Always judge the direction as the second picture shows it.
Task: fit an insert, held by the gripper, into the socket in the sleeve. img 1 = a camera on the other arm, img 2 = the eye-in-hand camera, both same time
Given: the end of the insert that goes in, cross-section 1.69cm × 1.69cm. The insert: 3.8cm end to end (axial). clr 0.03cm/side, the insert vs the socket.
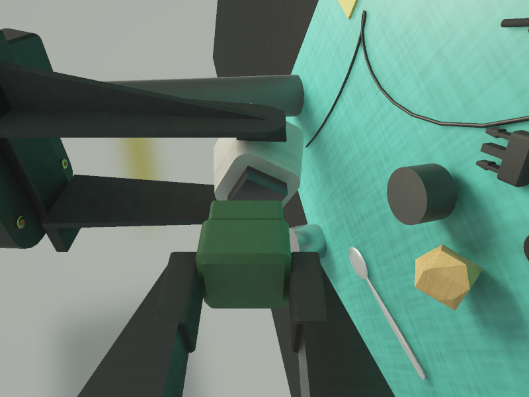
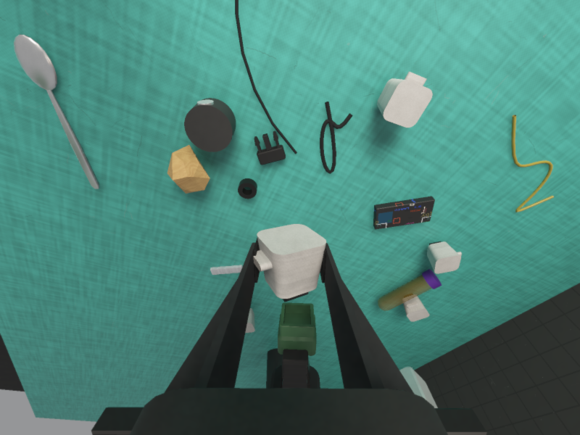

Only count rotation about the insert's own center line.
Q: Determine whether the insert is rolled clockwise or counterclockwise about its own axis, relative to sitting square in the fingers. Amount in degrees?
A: Counterclockwise, 27°
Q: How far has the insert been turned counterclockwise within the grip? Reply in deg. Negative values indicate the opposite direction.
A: 27
